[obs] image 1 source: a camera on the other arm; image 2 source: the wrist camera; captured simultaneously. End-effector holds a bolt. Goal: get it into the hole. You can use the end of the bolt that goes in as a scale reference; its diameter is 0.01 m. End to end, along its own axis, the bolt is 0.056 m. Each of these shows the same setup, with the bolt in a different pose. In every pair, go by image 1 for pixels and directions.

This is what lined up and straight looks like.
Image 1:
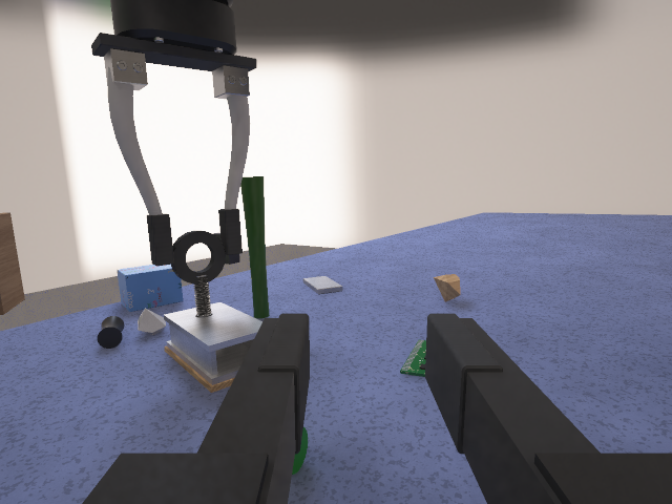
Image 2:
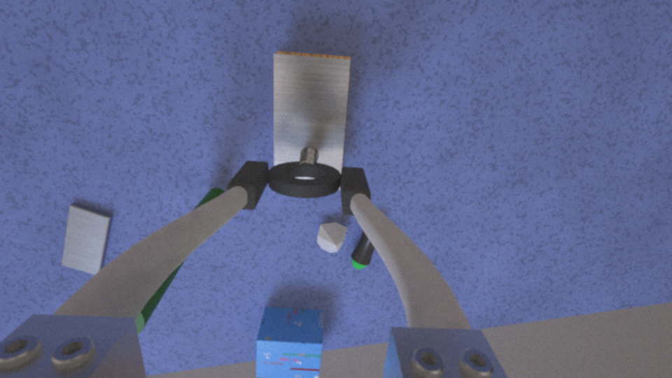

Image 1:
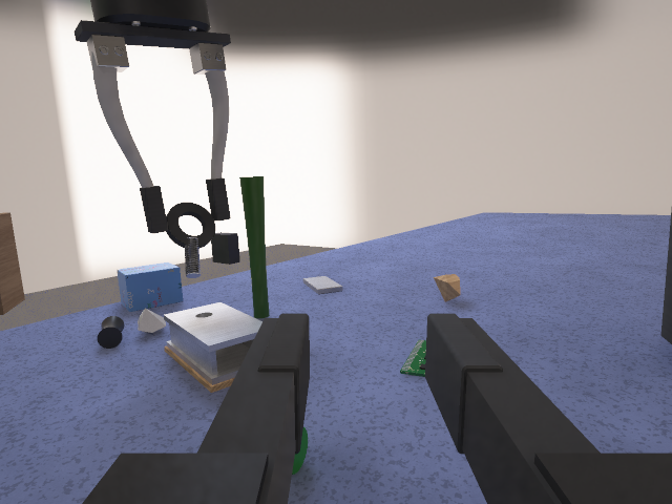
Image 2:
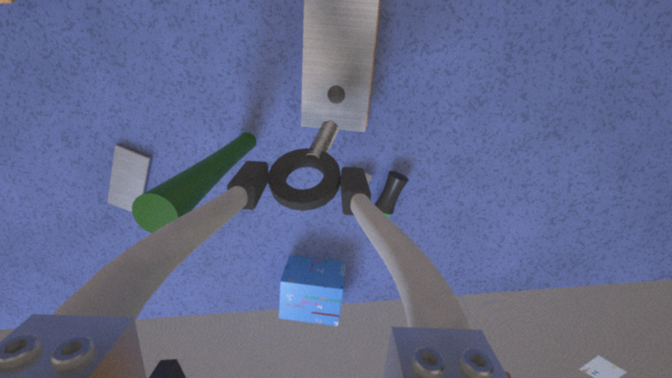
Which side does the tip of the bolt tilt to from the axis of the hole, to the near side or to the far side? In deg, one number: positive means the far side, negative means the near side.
-31.9

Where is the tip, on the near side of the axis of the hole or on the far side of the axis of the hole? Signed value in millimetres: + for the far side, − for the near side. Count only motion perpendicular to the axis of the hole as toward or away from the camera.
13.3
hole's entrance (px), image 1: (204, 315)
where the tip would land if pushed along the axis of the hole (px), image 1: (196, 310)

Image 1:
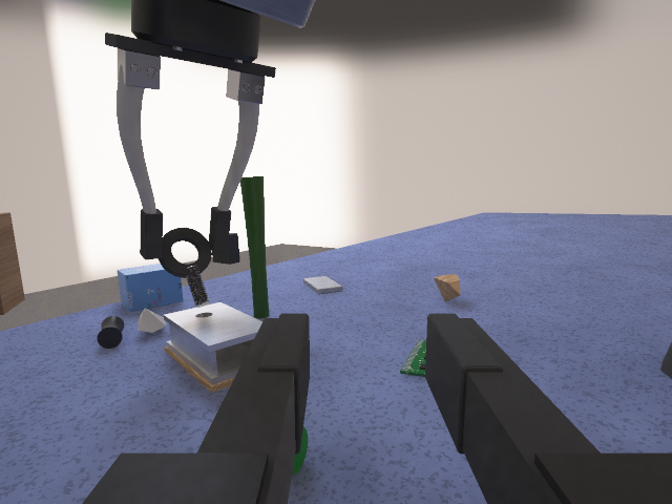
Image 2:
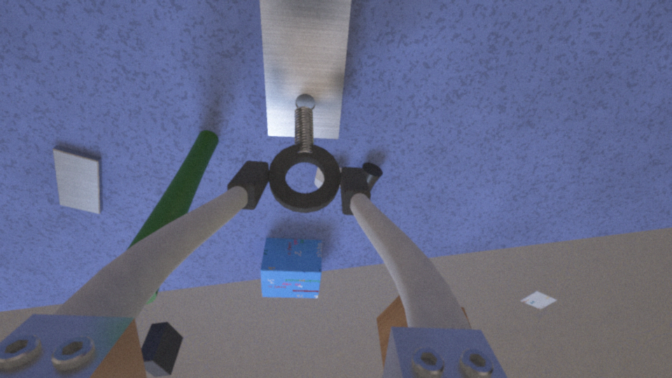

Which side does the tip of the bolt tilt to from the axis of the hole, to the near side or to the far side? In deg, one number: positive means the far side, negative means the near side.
-24.9

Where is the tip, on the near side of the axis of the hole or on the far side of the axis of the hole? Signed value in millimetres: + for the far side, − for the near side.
1.8
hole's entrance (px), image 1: (204, 315)
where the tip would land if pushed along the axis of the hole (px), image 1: (204, 314)

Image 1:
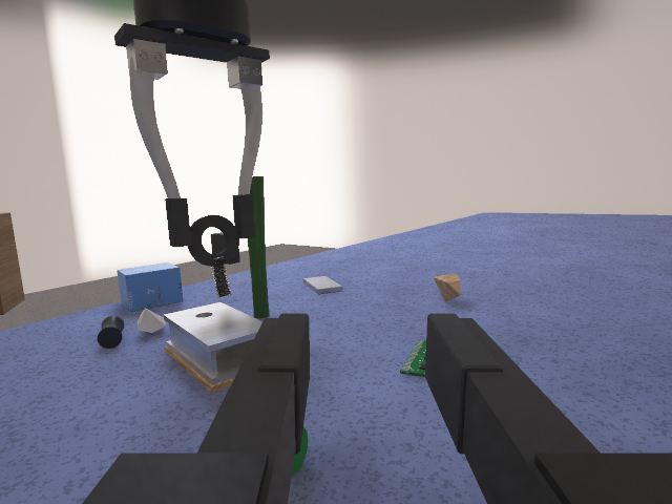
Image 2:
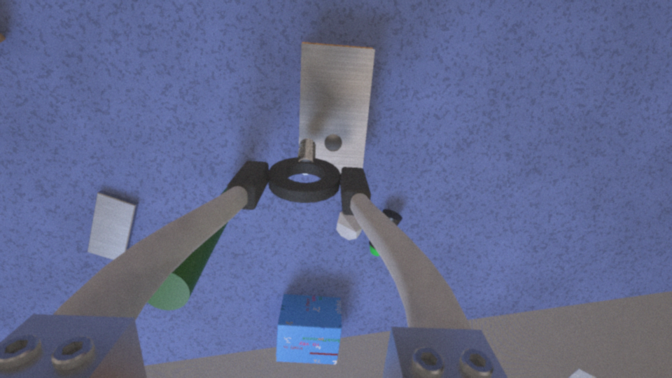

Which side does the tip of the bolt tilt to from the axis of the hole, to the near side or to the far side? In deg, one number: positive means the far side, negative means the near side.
-7.8

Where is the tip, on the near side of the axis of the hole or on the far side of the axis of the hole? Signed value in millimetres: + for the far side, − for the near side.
5.9
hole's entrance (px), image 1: (204, 315)
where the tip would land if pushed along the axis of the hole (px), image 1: (225, 309)

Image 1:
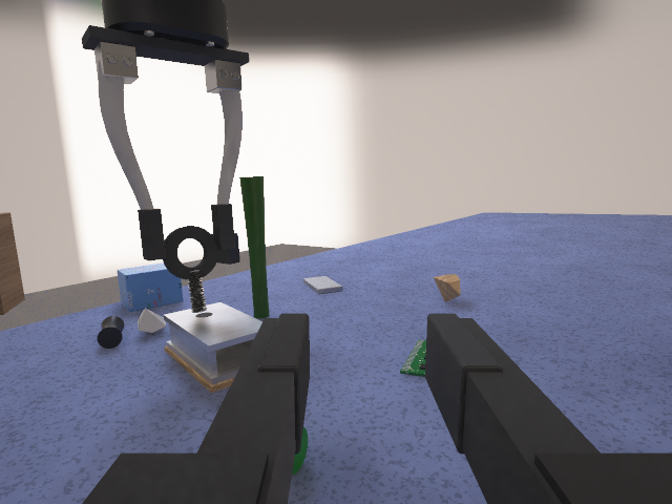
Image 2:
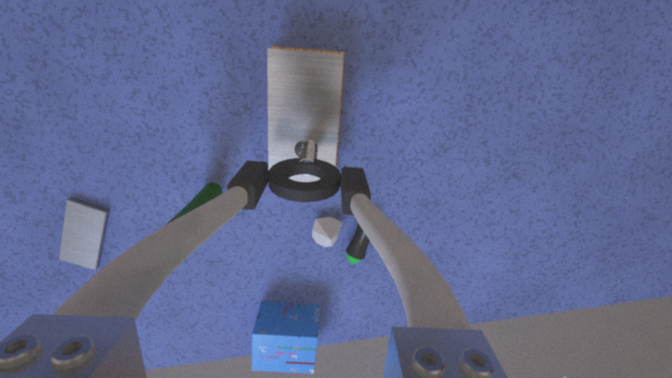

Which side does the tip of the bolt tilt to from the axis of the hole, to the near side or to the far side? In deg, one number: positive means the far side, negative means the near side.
-7.1

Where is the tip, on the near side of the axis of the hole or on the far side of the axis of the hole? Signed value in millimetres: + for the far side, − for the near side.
-3.8
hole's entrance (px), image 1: (204, 315)
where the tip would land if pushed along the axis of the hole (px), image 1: (200, 317)
